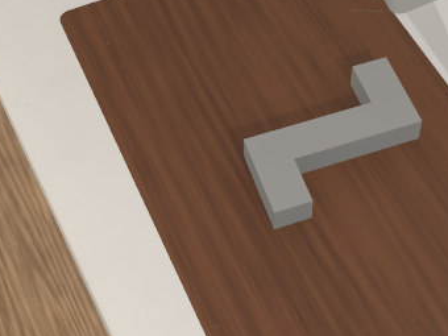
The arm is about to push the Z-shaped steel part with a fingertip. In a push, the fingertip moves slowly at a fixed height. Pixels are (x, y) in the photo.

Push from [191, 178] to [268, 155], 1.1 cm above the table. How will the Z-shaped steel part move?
It slides along with almost no turn.
